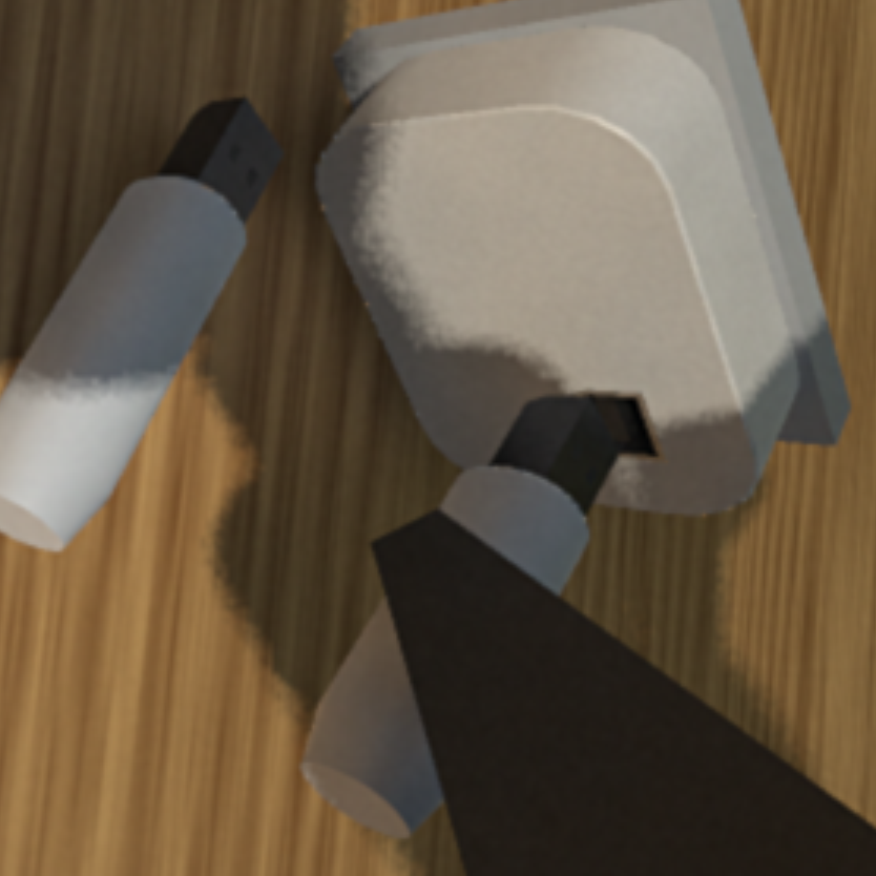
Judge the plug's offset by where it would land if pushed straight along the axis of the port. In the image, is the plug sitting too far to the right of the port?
No

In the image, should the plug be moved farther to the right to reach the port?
Yes

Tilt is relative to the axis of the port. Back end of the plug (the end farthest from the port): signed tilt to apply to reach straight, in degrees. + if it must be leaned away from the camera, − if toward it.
-4°

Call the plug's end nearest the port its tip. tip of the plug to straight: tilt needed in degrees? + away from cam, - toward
+4°

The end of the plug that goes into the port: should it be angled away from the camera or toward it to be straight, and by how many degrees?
Away from the camera, 4°

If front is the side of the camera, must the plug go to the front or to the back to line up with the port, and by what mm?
To the back, 6.0 mm.
